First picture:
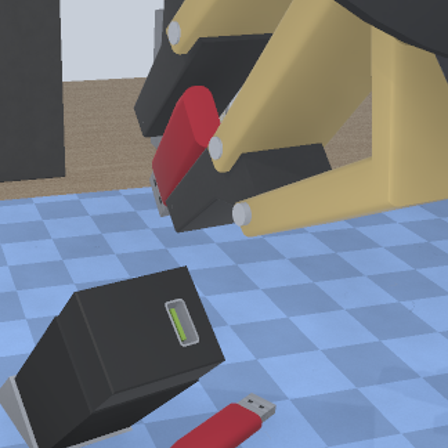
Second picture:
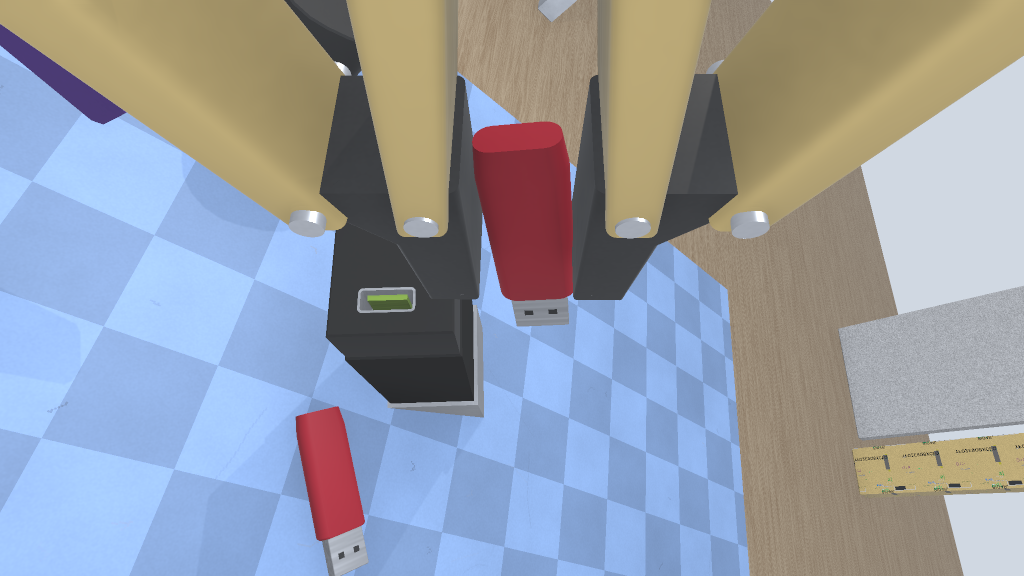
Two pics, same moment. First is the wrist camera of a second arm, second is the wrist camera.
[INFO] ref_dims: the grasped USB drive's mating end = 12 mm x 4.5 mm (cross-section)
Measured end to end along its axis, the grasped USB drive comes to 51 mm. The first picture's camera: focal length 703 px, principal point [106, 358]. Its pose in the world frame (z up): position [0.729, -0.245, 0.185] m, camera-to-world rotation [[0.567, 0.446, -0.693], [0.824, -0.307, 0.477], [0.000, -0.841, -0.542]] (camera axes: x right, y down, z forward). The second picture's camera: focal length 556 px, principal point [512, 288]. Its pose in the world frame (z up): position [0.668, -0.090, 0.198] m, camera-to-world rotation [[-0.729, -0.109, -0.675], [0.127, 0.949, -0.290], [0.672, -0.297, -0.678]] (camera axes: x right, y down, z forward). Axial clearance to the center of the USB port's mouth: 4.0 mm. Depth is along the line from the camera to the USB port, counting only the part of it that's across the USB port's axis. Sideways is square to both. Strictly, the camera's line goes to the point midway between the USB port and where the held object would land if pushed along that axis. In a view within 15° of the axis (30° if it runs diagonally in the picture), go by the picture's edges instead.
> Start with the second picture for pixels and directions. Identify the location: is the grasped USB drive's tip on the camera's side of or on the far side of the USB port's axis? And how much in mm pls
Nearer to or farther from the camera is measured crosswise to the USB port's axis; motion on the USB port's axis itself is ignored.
13.8 mm to the camera's side
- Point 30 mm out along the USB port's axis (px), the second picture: [355, 244]
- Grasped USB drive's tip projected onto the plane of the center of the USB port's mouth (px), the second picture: [541, 323]

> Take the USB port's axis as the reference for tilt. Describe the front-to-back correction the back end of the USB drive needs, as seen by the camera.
Leaning toward the camera
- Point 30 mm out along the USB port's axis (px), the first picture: [231, 278]

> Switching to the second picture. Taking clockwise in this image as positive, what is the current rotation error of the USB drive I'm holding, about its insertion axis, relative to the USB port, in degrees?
+3°
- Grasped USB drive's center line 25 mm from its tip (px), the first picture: [179, 163]
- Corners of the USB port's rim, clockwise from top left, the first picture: [166, 304], [181, 300], [198, 340], [182, 345]
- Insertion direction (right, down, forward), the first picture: [-0.31, 0.31, 0.90]
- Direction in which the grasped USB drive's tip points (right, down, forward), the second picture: [0.12, 0.60, 0.79]
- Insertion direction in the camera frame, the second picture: [-0.01, 0.37, 0.93]

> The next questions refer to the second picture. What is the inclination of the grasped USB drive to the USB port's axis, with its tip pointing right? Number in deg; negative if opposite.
+4
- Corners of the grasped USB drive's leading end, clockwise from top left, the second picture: [517, 311], [568, 308], [569, 325], [516, 327]
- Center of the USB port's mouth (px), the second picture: [386, 299]
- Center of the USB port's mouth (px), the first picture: [182, 322]

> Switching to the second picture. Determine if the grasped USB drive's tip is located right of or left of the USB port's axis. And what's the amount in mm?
35.1 mm right

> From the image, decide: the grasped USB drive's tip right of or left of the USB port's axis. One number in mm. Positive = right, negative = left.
+35.1
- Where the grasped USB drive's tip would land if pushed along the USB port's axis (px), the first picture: [156, 203]
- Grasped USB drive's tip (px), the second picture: [542, 318]
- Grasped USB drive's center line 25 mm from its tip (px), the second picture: [532, 246]

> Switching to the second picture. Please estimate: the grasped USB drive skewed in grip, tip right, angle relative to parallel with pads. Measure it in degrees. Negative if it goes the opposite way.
+6
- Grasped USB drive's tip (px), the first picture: [161, 196]

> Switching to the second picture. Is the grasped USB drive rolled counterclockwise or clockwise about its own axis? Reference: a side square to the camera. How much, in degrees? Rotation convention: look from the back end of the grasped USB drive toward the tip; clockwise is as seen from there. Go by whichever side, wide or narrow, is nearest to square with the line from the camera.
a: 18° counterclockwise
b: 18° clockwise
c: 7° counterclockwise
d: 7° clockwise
d
